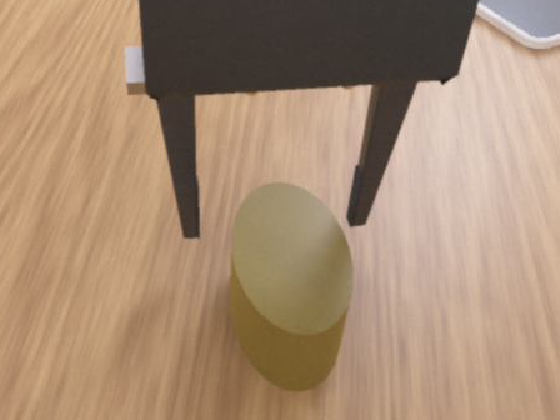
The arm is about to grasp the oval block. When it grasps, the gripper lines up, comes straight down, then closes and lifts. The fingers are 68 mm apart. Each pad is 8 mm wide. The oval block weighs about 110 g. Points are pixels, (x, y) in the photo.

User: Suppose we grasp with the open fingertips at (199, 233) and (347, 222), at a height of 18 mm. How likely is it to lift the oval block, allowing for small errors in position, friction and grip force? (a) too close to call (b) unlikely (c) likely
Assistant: a
